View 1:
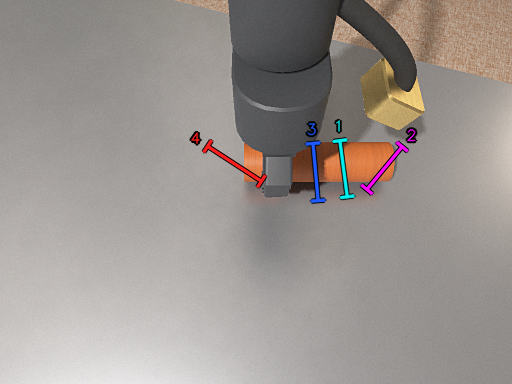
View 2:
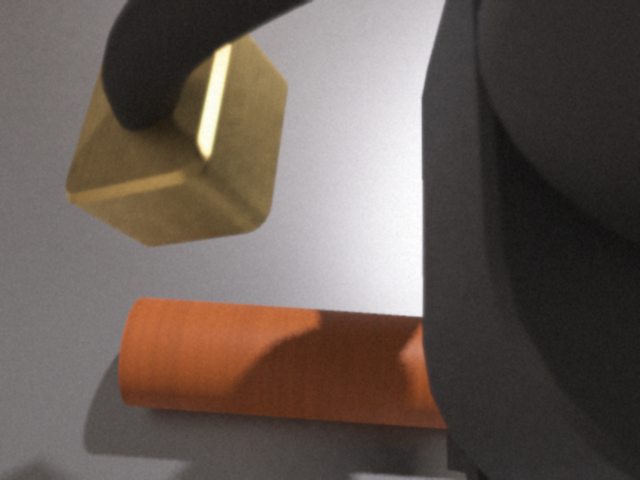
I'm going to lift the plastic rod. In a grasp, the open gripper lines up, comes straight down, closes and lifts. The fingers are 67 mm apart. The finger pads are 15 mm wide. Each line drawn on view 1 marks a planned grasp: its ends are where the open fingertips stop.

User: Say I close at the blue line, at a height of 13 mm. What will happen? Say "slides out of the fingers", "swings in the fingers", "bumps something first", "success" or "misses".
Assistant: success
